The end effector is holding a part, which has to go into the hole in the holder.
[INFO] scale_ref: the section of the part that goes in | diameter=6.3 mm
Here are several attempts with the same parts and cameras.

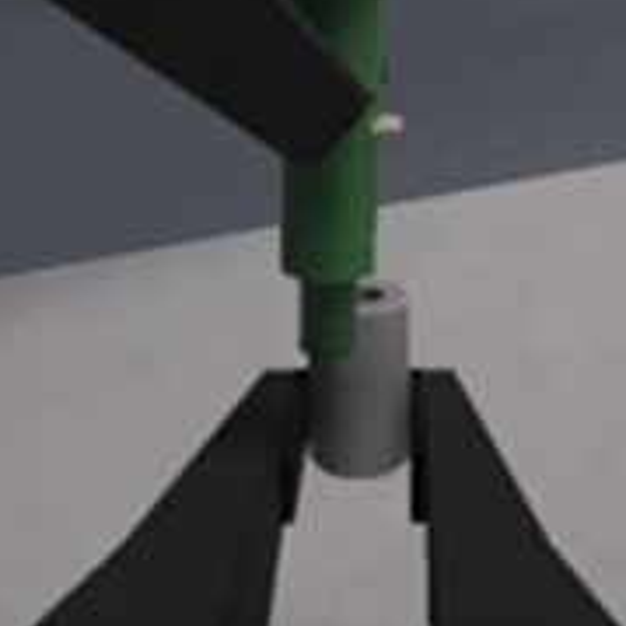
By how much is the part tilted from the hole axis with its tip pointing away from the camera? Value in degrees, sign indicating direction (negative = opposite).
-3
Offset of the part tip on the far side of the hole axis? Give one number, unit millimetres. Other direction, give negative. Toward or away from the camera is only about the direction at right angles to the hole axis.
-31.5
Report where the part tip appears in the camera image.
(326,348)
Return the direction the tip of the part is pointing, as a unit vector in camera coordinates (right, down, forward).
[-0.03, 0.98, 0.17]

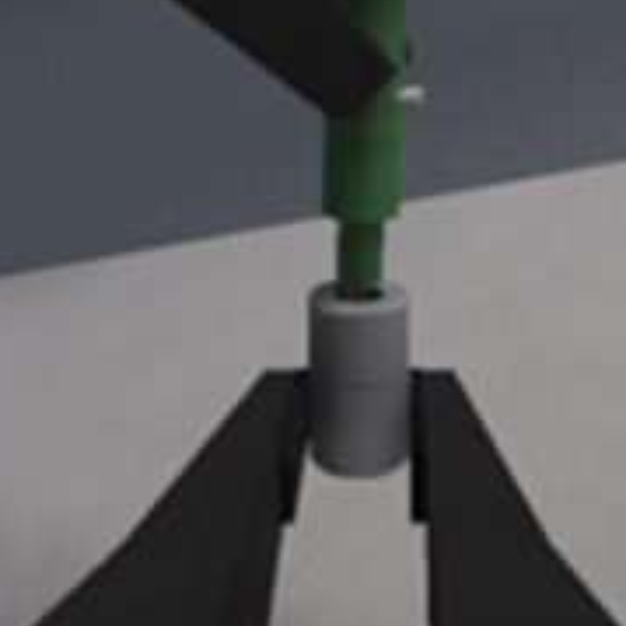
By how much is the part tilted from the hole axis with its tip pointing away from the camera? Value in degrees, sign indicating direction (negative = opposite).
-2
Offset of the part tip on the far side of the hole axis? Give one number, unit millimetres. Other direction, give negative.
-1.4
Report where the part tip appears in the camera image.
(359,279)
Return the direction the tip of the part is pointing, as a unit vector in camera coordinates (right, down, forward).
[-0.03, 0.98, 0.18]

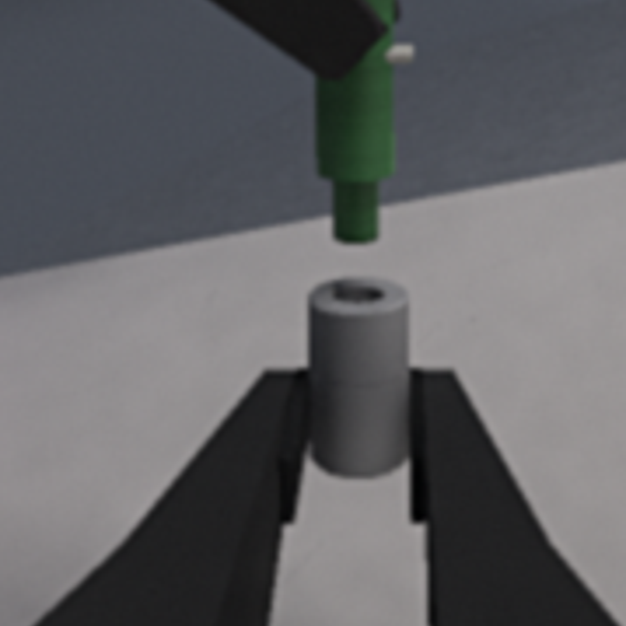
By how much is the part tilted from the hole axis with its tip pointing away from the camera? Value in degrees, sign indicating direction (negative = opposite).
0
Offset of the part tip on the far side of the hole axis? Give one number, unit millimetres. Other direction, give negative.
+0.1
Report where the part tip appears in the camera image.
(355,238)
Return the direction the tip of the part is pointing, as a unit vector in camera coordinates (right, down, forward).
[0.00, 0.98, 0.22]

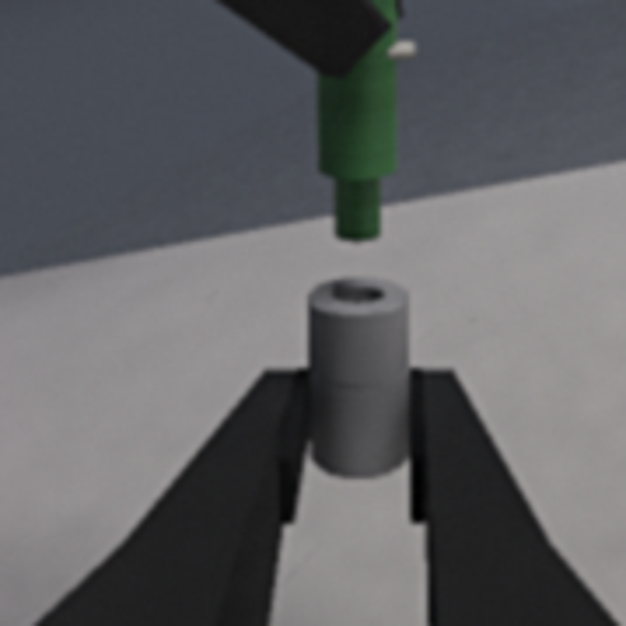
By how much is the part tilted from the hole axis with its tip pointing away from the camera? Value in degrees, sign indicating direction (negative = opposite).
0
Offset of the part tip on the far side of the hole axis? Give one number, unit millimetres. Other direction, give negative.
0.0
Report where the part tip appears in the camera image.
(357,235)
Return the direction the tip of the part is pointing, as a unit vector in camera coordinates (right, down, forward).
[0.00, 0.97, 0.22]

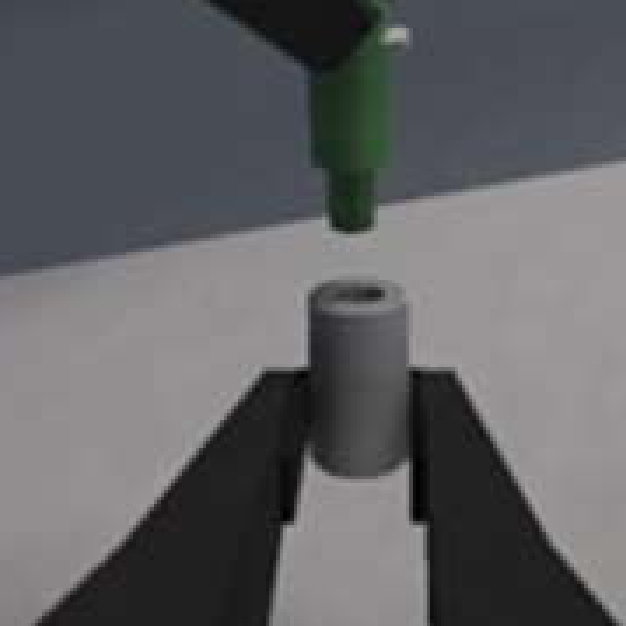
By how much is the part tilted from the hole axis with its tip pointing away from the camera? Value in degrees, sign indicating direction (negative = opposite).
+5
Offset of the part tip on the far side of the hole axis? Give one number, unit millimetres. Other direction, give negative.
-3.3
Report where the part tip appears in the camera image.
(352,225)
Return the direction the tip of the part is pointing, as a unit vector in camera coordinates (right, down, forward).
[0.02, 0.95, 0.30]

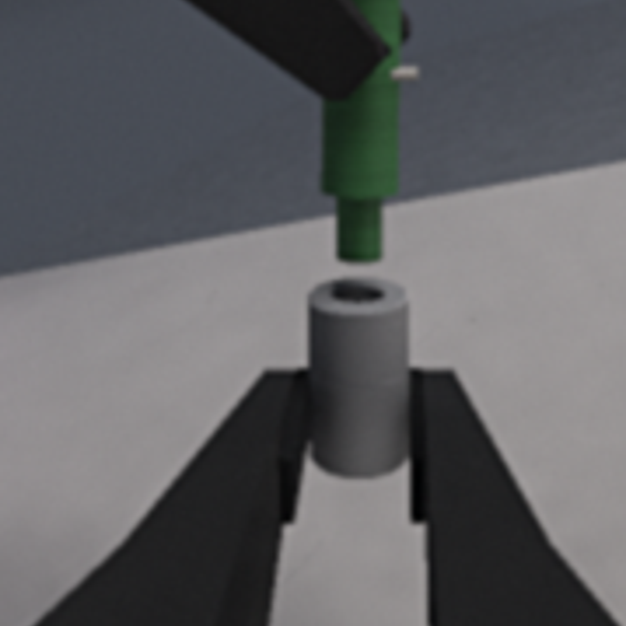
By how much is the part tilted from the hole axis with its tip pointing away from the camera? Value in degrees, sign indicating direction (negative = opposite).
-7
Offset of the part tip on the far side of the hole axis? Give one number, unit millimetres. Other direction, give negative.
0.0
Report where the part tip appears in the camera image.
(359,259)
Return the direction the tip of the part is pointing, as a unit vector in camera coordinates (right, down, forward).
[-0.01, 0.99, 0.11]

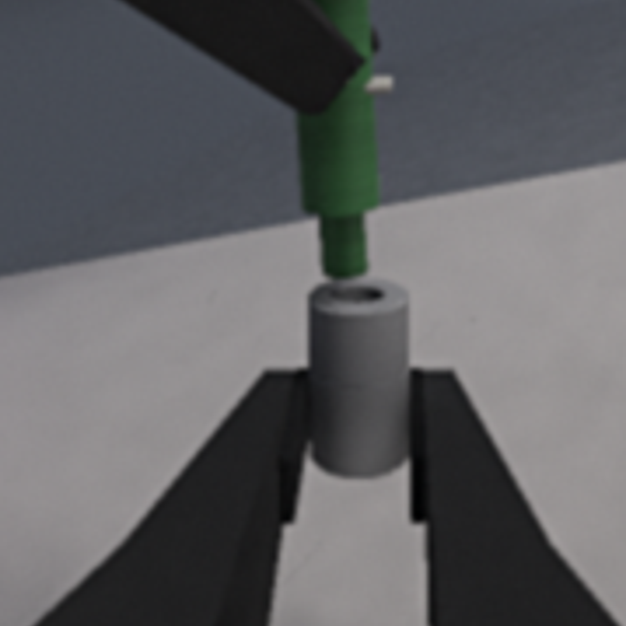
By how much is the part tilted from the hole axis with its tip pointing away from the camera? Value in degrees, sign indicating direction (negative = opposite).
-2
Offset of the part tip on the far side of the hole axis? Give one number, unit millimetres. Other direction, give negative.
-1.8
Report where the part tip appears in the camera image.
(345,272)
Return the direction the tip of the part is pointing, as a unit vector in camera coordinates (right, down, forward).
[0.05, 0.98, 0.19]

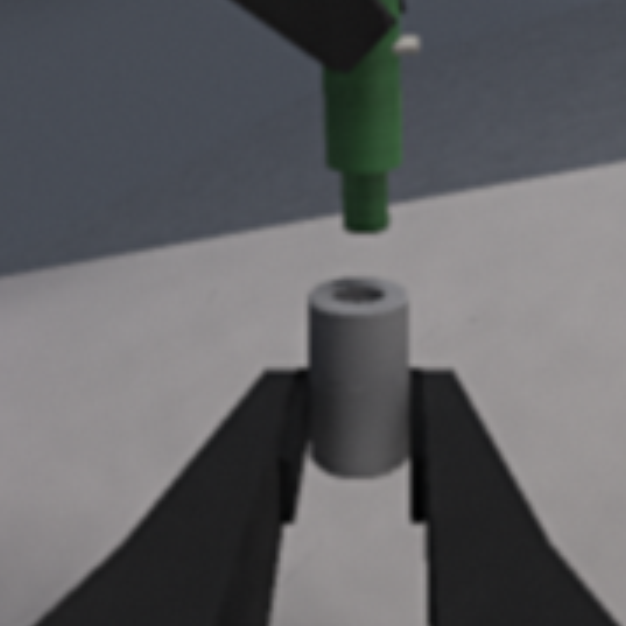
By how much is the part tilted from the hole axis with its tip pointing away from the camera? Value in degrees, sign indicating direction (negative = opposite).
+2
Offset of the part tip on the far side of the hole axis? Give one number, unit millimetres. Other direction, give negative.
+2.4
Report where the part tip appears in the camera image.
(366,227)
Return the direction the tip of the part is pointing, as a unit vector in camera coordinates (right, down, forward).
[0.02, 0.97, 0.25]
